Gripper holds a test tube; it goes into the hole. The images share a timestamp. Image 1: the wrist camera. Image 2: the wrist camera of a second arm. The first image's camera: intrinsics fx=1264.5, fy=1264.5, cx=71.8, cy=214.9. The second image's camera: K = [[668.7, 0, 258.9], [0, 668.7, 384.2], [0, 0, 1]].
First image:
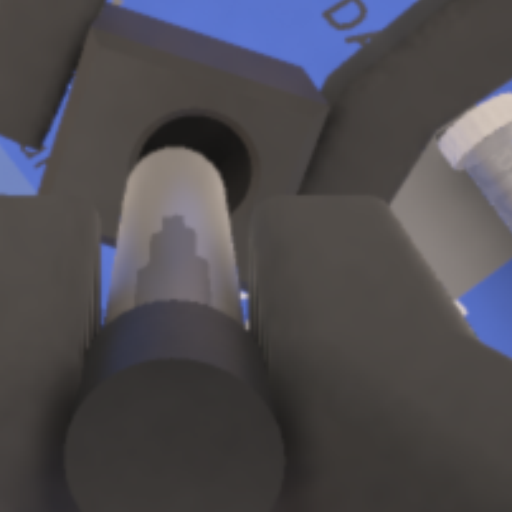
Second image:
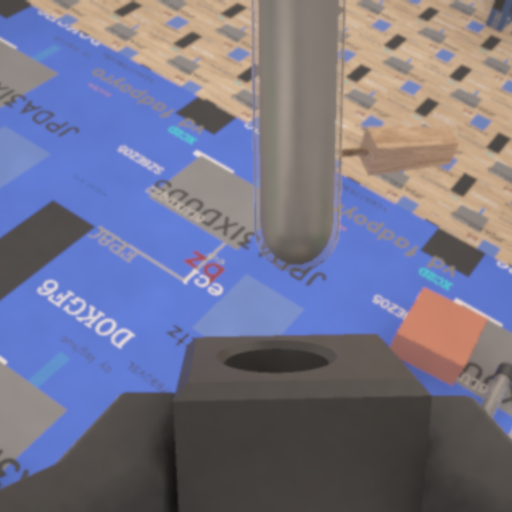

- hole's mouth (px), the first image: (194, 173)
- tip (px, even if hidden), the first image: (174, 186)
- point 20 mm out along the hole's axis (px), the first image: (197, 221)
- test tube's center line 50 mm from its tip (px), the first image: (174, 370)
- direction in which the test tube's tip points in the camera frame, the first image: [0.08, -0.25, 0.96]
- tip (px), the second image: (296, 270)
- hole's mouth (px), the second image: (276, 355)
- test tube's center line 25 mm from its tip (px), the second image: (298, 26)
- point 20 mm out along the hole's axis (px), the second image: (276, 179)
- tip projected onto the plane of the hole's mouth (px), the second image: (295, 355)
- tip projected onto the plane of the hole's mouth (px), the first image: (174, 165)
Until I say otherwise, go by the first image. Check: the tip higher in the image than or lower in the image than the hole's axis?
higher
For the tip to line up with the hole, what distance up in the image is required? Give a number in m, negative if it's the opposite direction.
-0.001
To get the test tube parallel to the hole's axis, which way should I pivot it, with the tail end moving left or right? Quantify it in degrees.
0°
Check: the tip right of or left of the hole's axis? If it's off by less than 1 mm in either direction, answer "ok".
left
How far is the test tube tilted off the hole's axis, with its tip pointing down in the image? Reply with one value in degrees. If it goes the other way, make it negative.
0
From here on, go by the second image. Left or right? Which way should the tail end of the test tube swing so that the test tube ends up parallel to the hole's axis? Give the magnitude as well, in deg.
0°
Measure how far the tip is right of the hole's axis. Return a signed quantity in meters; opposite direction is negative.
0.002
